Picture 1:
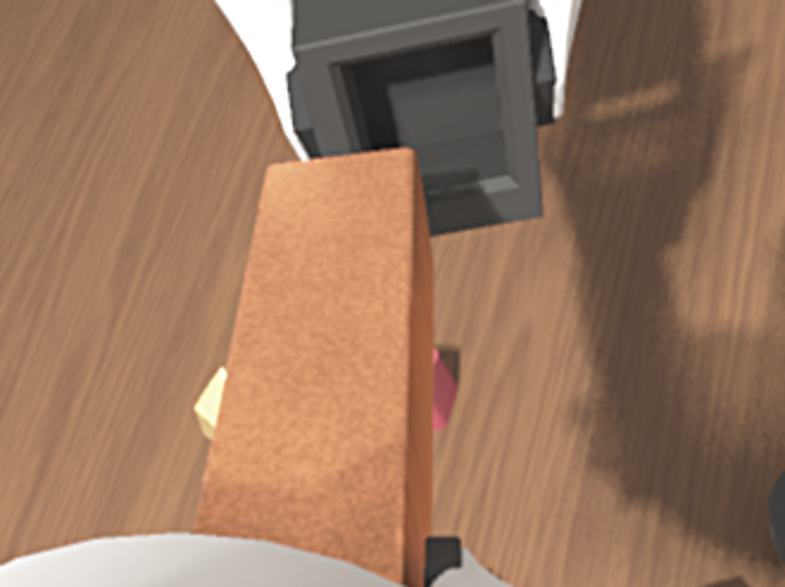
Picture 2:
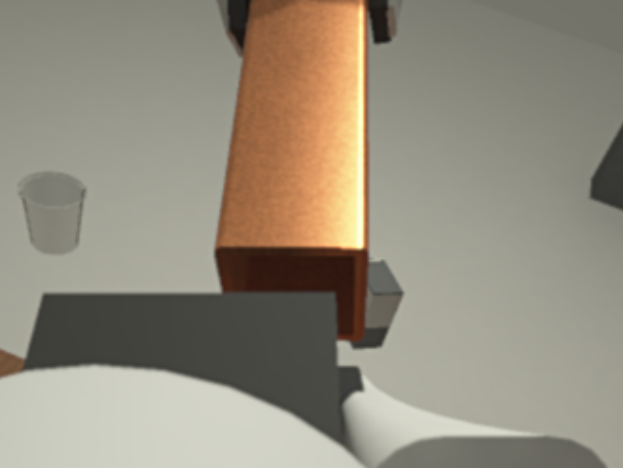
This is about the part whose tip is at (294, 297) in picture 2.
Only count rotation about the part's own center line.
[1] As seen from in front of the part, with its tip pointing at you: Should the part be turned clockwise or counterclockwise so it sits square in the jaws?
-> counterclockwise

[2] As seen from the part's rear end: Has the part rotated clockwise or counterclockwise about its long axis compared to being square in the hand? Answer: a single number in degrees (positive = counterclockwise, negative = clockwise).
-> 7.8
